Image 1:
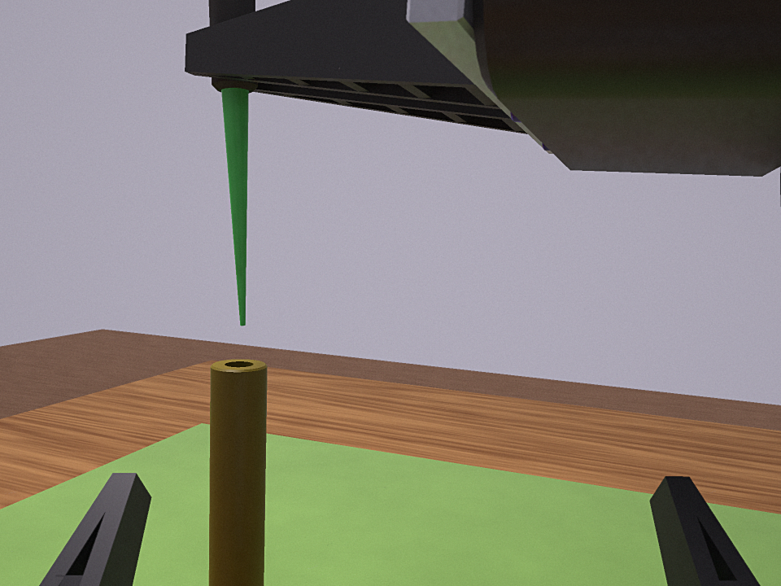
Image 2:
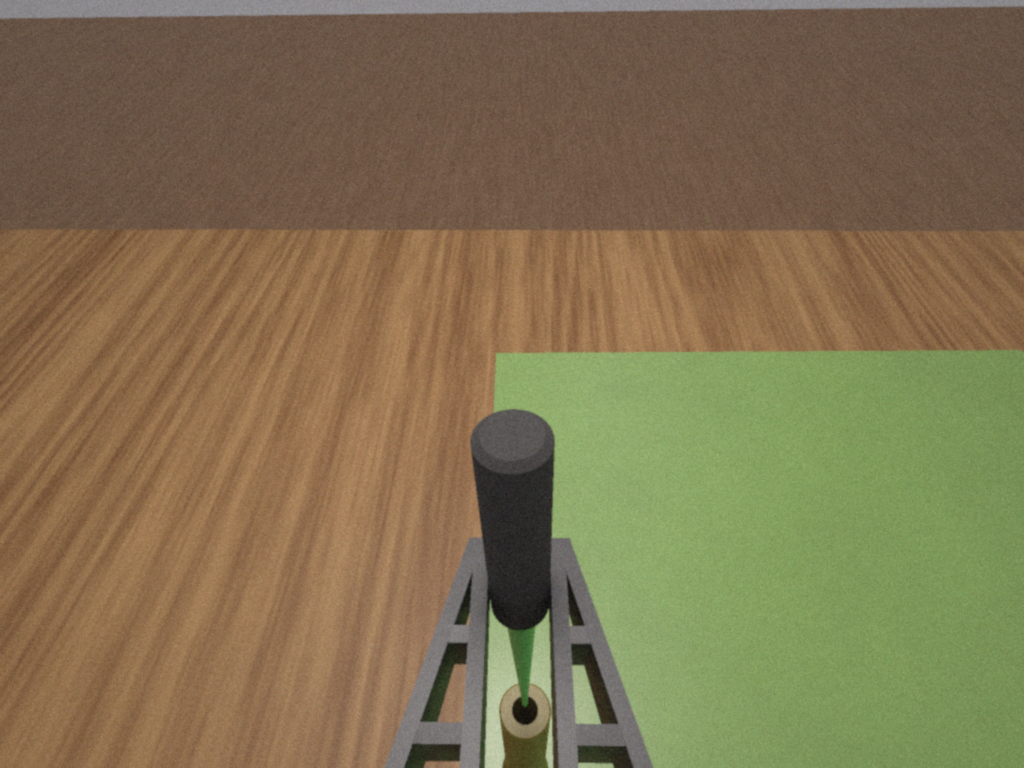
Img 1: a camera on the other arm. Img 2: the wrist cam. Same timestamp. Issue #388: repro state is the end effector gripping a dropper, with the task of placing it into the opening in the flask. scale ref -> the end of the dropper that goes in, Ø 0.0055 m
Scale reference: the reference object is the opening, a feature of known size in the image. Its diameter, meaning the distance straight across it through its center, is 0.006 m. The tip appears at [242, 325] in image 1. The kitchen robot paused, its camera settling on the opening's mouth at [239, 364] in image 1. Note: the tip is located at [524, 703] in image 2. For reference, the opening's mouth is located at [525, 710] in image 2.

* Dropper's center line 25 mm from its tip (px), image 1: [238, 206]
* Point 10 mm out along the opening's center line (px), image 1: [239, 317]
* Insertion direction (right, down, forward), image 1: [-0.03, 0.99, 0.10]
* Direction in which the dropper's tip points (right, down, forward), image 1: [0.01, 1.00, 0.10]
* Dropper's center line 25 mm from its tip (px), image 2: [522, 660]
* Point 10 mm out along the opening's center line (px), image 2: [524, 697]
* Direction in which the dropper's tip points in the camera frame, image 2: [0.03, 0.71, 0.70]
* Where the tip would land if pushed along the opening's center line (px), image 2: [525, 714]
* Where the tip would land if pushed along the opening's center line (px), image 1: [242, 364]

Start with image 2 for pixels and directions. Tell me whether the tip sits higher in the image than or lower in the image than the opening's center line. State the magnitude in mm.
0.8 mm lower

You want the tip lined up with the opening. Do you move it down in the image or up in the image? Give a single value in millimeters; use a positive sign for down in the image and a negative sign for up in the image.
-0.8

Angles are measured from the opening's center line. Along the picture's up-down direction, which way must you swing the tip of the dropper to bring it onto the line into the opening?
Upward

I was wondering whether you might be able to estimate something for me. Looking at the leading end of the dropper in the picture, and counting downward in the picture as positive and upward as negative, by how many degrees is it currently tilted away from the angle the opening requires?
+2°

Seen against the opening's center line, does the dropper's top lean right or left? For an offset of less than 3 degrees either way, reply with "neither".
neither

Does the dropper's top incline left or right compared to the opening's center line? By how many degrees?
1 degree left

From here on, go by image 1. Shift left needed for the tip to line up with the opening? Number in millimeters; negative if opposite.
0.7

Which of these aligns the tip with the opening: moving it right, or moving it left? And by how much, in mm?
0.7 mm left

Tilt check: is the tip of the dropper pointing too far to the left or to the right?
right

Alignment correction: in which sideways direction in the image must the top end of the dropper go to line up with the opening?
Right
